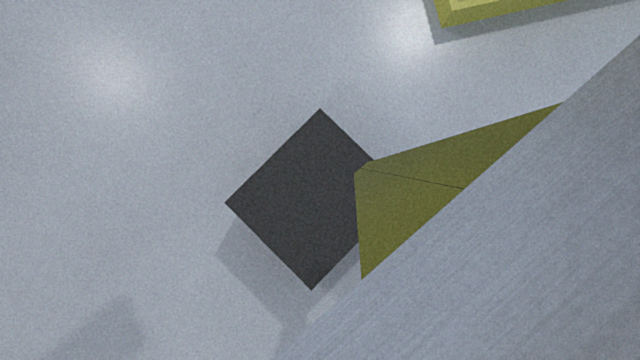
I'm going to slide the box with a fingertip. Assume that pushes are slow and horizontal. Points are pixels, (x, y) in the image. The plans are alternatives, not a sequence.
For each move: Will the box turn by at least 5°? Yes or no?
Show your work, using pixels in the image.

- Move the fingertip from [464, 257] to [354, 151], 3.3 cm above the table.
Center of mass: [316, 200]
Looking along the push, its line passes 3.1 cm right of the center of mass.
Pushing on the right turns it counterclockwise.
Answer: Yes

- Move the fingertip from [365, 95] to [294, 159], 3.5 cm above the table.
Center of mass: [316, 200]
Looking along the push, its line passes 2.2 cm right of the center of mass.
Pushing on the right turns it counterclockwise.
Answer: Yes

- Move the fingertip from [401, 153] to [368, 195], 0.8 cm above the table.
Center of mass: [316, 200]
Looking along the push, its line passes 2.0 cm left of the center of mass.
Pushing on the left turns it clockwise.
Answer: Yes

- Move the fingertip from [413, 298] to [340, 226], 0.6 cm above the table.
Center of mass: [316, 200]
The line of the push goes through the center of mass.
That leaves almost no lever to turn it.
Answer: No
